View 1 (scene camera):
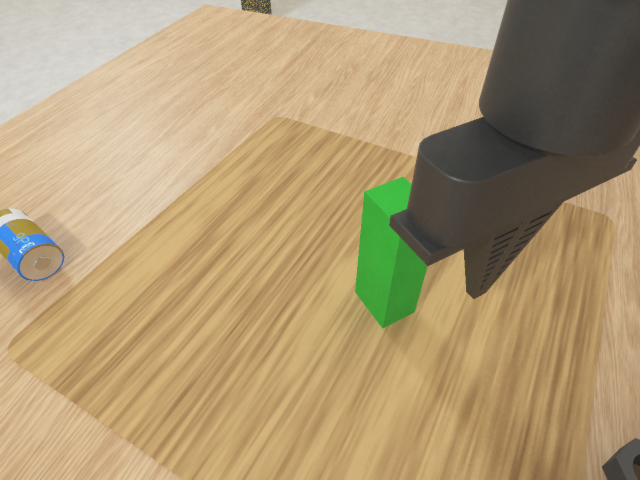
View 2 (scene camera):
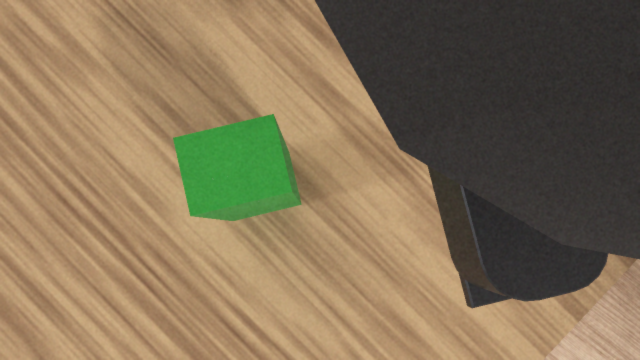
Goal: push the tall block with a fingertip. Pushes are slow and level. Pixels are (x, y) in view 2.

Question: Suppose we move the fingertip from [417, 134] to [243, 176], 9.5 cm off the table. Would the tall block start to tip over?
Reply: Yes
